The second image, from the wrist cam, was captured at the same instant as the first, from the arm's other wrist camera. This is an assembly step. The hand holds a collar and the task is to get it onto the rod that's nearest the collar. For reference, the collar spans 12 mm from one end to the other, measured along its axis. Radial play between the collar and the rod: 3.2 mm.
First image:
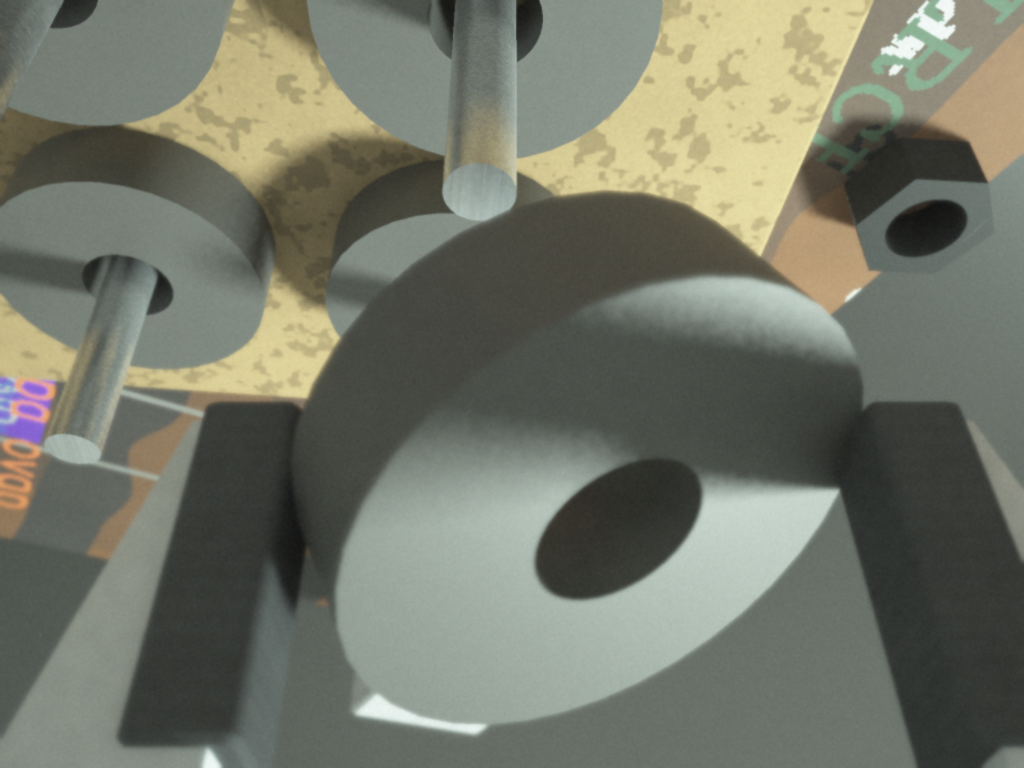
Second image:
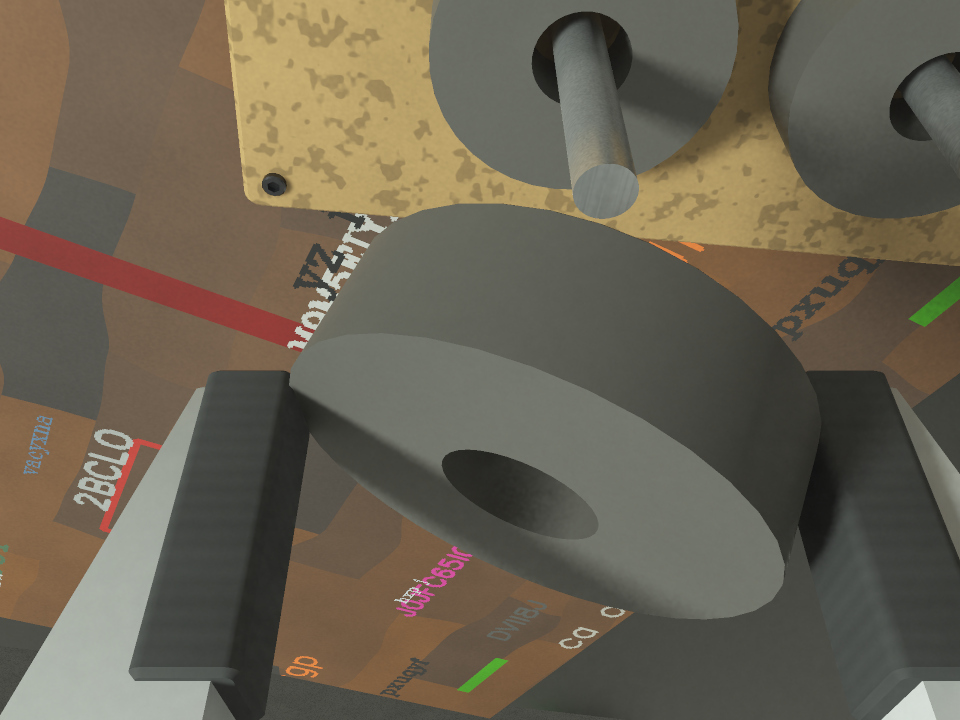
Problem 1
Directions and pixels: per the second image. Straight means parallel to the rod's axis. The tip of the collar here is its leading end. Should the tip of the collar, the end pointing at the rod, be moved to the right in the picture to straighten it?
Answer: No
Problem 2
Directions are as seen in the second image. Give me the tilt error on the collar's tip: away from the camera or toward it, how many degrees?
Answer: Toward the camera, 8°
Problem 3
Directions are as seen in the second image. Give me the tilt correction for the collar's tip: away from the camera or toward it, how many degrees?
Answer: Away from the camera, 8°
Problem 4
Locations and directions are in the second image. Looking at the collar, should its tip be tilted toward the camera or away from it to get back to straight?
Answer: away
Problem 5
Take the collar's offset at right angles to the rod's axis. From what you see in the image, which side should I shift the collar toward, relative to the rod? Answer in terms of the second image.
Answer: The right
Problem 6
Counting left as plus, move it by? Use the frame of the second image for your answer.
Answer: -5.9 mm
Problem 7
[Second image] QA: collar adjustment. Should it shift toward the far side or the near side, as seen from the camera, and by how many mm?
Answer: Far side, 1.5 mm
